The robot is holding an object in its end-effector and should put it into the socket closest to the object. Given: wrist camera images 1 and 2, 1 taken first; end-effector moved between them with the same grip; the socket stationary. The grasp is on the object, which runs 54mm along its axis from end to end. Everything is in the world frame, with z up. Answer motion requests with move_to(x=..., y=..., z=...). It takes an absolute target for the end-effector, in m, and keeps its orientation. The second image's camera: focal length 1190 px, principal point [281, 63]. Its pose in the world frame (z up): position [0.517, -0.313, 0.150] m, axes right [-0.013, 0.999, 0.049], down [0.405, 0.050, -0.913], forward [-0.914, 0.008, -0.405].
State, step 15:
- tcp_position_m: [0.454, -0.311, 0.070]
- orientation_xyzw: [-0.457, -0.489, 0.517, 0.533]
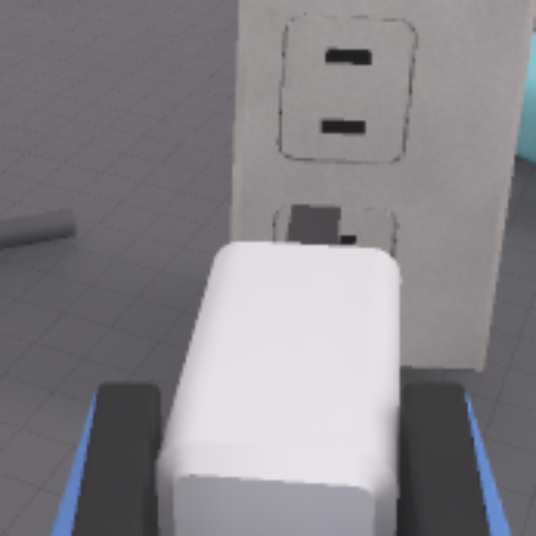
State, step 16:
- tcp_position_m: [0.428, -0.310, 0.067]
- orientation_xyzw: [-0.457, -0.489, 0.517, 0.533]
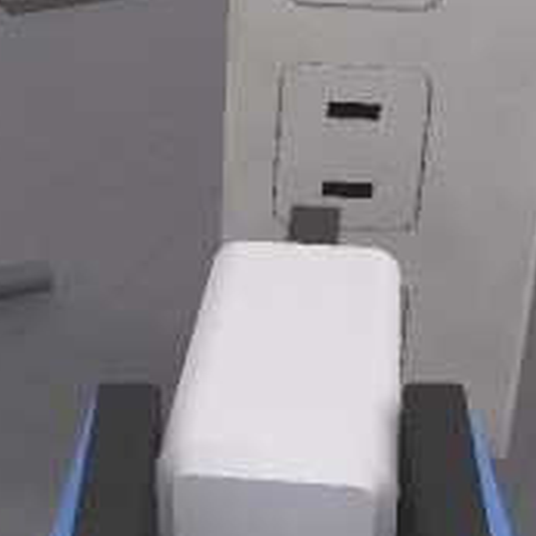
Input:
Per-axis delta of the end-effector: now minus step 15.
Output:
[-0.026, 0.001, -0.003]
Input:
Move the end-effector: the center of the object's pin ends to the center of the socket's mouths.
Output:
move_to(x=0.411, y=-0.305, z=0.073)
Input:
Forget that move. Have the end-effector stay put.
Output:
move_to(x=0.428, y=-0.310, z=0.067)
